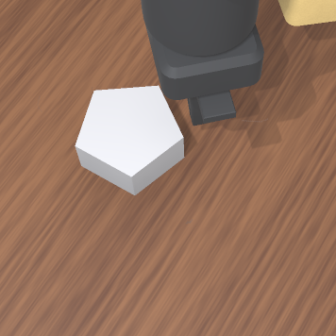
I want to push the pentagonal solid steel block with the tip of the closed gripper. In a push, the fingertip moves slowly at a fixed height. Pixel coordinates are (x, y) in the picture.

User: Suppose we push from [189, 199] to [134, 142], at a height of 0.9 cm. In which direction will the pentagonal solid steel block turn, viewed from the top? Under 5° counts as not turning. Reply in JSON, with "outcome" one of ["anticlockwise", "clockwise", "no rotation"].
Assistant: {"outcome": "no rotation"}
